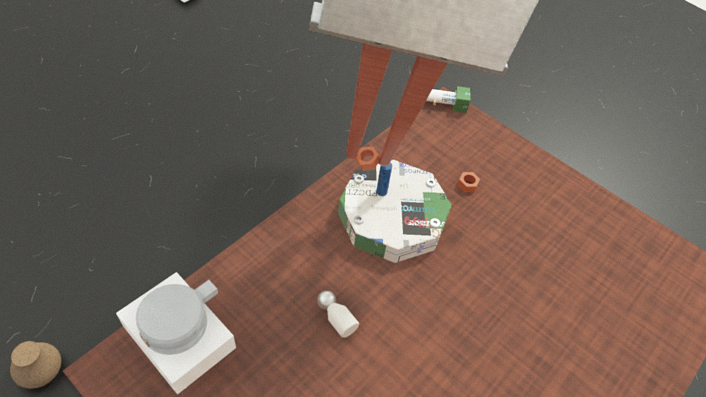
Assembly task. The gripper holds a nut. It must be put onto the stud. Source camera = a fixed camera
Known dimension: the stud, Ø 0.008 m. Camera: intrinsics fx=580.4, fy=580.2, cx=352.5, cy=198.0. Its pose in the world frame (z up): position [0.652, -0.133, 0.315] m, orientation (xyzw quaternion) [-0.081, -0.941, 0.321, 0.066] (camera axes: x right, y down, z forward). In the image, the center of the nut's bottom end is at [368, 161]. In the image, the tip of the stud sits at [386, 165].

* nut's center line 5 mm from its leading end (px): [367, 157]
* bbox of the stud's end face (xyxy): [380, 160, 392, 169]
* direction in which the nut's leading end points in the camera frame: [0.20, 0.49, 0.85]
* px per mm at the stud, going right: 1.6
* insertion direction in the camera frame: [-0.07, 0.62, 0.79]
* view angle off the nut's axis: 35°
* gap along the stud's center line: 2.1 mm
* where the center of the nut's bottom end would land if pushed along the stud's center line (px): [368, 163]

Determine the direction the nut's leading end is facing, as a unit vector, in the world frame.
[-0.29, -0.08, -0.95]

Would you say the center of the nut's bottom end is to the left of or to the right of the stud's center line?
left

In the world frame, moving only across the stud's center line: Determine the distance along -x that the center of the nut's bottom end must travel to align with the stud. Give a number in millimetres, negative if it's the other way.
11.1

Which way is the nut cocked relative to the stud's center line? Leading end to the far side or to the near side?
far side
